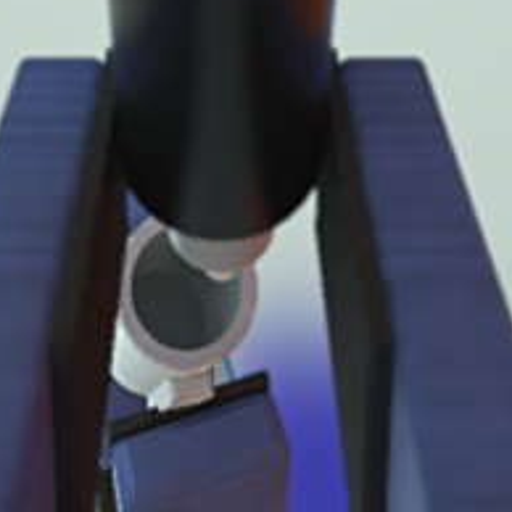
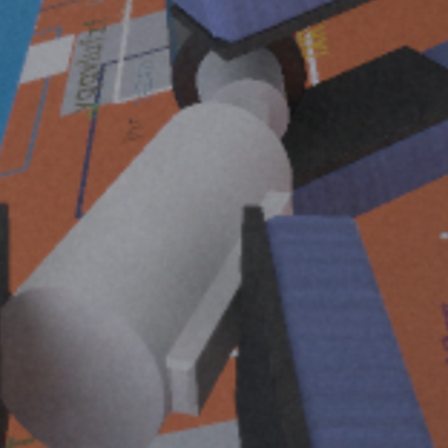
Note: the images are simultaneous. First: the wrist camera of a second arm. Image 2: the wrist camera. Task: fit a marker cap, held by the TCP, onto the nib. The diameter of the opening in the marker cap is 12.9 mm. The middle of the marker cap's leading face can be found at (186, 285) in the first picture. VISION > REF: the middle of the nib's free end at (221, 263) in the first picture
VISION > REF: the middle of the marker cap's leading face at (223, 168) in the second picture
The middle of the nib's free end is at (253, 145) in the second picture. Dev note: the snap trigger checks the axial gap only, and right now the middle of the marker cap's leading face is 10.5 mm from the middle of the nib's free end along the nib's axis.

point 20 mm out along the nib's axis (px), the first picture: (221, 363)
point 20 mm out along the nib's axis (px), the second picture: (272, 235)
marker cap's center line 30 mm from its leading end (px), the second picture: (120, 311)
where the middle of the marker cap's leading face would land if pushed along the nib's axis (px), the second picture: (216, 125)
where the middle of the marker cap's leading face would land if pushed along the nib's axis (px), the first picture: (185, 230)
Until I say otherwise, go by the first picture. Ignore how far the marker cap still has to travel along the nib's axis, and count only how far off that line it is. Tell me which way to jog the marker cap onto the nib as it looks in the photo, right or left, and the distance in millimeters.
Right, 4 millimeters
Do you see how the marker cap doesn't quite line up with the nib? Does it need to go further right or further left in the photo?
It needs to go further right.
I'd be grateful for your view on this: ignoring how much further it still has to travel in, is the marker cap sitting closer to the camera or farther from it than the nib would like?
farther
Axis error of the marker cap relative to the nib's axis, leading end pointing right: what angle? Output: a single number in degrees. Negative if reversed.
7
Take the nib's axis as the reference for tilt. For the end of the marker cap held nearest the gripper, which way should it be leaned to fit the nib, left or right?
right
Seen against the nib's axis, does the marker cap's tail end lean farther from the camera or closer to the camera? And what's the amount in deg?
farther, 22°
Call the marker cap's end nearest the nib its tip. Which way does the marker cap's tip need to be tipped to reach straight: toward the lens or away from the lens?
Away from the lens, by 22°.
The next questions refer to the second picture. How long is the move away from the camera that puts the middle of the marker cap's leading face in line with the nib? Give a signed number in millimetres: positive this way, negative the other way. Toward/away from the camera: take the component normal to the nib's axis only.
4
